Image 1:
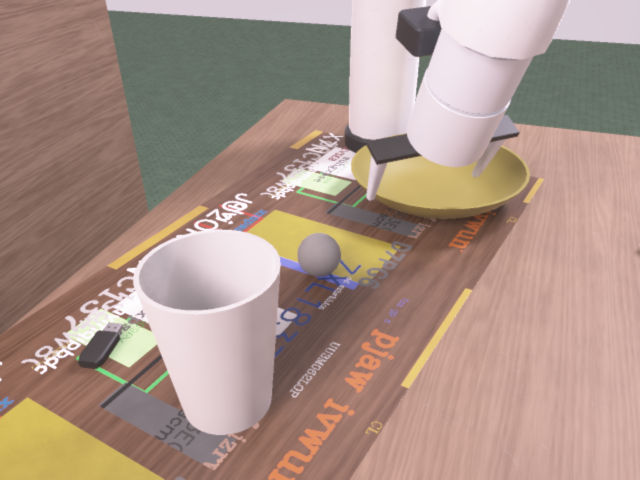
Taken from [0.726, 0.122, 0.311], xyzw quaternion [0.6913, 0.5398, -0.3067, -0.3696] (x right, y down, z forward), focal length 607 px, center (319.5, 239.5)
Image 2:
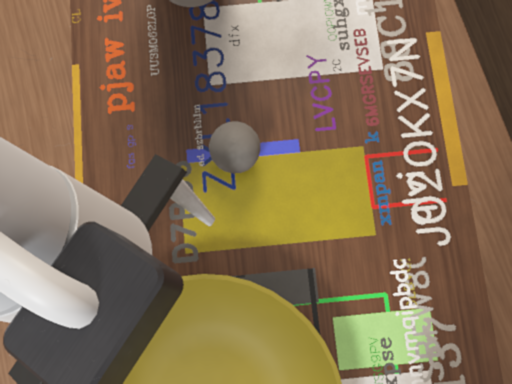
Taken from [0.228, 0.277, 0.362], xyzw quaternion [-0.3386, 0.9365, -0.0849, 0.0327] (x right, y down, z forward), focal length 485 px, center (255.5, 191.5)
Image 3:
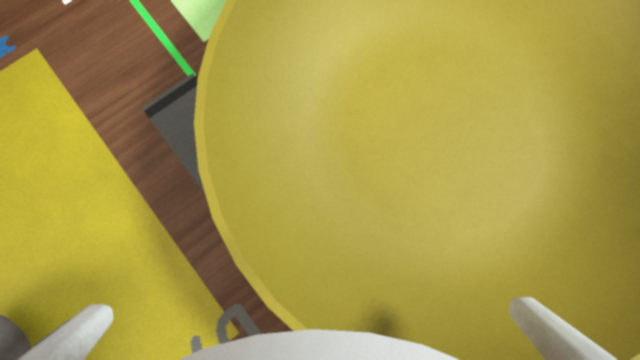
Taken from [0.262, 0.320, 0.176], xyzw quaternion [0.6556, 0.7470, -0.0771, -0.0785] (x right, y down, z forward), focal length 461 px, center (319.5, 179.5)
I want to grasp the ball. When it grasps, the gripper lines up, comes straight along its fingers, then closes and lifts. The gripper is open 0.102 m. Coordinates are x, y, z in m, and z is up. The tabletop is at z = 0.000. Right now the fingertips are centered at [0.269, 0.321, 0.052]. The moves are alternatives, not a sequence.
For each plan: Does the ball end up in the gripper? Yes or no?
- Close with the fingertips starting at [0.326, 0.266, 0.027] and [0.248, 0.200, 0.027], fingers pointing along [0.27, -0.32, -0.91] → No
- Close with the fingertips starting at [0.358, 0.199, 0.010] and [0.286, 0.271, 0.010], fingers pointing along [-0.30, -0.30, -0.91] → No
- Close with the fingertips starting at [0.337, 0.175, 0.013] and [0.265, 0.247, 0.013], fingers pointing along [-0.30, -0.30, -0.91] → Yes
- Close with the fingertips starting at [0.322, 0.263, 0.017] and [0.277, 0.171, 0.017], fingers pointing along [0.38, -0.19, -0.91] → Yes
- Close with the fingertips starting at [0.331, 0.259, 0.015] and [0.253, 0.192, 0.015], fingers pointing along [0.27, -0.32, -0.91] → No
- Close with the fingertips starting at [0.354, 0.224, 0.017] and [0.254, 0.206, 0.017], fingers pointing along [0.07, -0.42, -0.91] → Yes
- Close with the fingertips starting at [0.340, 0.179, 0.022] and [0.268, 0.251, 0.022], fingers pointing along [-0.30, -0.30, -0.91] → Yes
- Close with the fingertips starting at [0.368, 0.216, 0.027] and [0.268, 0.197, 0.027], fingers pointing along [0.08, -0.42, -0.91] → No
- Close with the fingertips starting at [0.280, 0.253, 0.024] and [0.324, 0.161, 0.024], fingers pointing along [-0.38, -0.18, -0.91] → Yes
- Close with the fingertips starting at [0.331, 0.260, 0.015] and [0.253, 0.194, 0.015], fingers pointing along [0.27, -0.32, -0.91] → No
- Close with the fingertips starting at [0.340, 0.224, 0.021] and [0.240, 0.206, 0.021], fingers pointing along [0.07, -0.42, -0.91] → Yes
